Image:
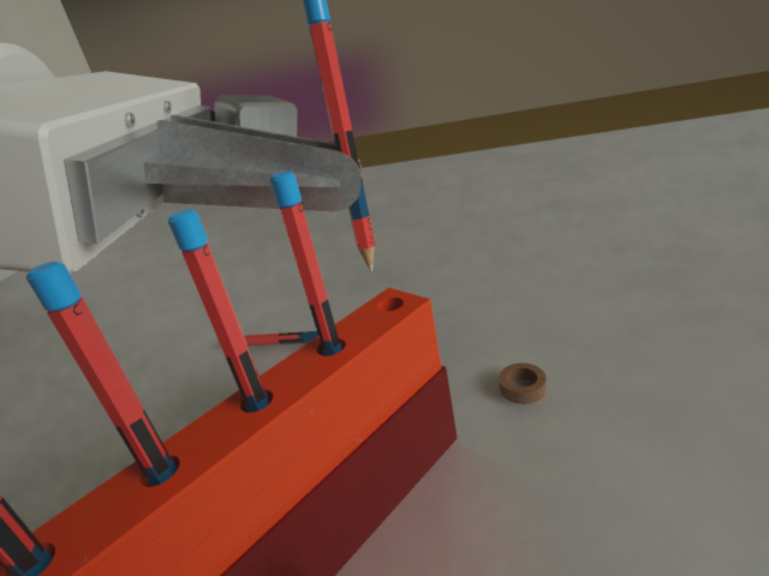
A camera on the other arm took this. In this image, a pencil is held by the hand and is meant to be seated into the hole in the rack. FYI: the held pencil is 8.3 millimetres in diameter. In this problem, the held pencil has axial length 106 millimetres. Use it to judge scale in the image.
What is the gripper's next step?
Swing the pencil's tail end 9 deg closer to the camera, pivoting on its leading end. Move the pencil 5.1 mm right. Then guide it straight in.
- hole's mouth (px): (390, 304)
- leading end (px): (371, 271)
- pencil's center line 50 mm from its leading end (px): (346, 151)
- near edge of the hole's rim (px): (392, 310)
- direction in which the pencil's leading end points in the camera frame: [0.18, 0.93, 0.32]
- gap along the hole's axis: 17.1 mm
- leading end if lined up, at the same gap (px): (383, 269)
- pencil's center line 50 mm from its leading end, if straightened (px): (345, 154)
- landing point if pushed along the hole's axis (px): (378, 305)
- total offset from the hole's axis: 5.3 mm
